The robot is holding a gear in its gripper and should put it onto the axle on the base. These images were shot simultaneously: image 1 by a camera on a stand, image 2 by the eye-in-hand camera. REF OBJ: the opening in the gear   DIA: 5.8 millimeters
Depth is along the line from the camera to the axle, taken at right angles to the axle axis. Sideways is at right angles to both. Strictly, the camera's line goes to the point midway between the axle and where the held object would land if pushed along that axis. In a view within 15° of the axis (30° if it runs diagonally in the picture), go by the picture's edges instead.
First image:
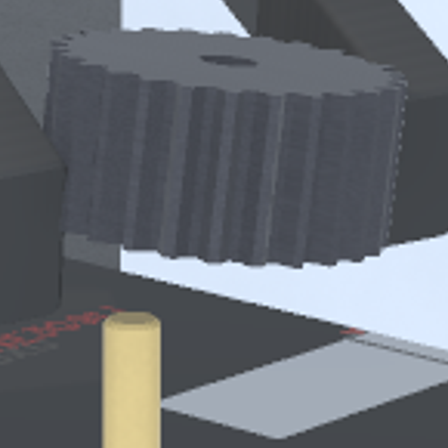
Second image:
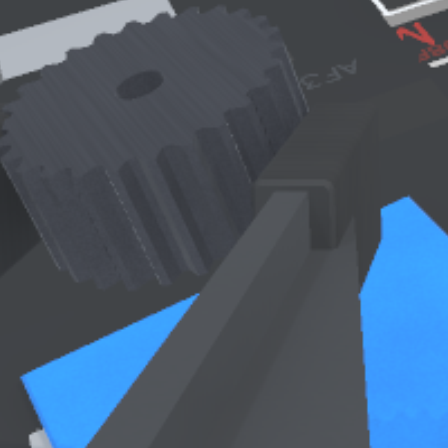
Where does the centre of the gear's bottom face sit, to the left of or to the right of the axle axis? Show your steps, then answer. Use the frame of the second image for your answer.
Leading end at x=188, y=192, axle at x=269, y=236
Gap along the axis ≈ 8.3 mm
Pushed straight on, it lands at x=204, y=244
Its miss has a component of 65.2 px to the left
Scale that way ≈ 8.21 px/mm
Offset = 65.2 / 8.21 = 7.9 mm
Answer: Left
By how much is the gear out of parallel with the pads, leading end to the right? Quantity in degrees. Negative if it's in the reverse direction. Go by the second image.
12
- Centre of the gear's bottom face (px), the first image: x=210, y=225
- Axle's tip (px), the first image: x=132, y=317
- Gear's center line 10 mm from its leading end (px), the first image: x=221, y=124
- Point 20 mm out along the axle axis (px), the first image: x=134, y=116
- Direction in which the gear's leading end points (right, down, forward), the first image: [-0.09, 0.96, 0.25]
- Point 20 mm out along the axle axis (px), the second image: x=234, y=105
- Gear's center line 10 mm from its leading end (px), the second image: x=159, y=127
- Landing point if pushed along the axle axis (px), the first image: x=209, y=308
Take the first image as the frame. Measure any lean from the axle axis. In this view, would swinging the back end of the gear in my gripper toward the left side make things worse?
No
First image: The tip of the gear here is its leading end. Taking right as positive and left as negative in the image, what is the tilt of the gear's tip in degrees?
-6°
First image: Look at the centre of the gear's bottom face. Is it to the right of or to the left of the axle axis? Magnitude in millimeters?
Right, 7.4 mm
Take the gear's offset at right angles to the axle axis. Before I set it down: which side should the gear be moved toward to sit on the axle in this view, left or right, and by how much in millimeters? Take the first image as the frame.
Left, 7.4 millimeters
